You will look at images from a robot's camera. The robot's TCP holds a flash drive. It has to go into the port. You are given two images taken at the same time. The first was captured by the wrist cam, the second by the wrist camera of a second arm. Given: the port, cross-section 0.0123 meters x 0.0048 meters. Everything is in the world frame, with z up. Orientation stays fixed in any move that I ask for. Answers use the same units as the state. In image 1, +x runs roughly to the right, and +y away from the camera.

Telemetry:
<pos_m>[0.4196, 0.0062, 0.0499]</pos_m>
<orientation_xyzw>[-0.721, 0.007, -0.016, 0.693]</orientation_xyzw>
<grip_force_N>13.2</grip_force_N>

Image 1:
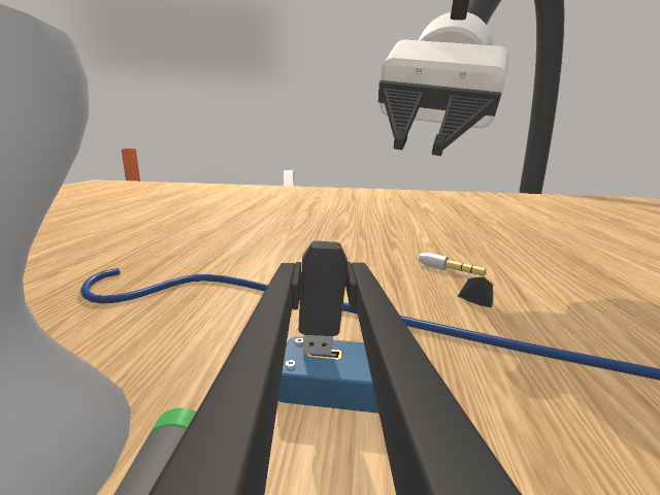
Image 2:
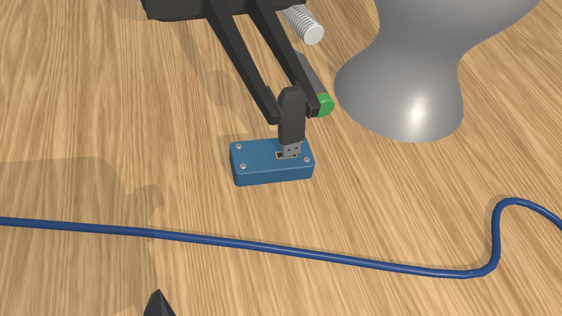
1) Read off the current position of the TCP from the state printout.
[0.4196, 0.0062, 0.0499]
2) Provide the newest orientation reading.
[-0.721, 0.007, -0.016, 0.693]
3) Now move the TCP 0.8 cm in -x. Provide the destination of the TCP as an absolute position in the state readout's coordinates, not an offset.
[0.4116, 0.0062, 0.0499]
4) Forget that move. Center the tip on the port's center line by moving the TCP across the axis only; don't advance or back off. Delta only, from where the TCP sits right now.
[0.0032, -0.0006, 0.0000]
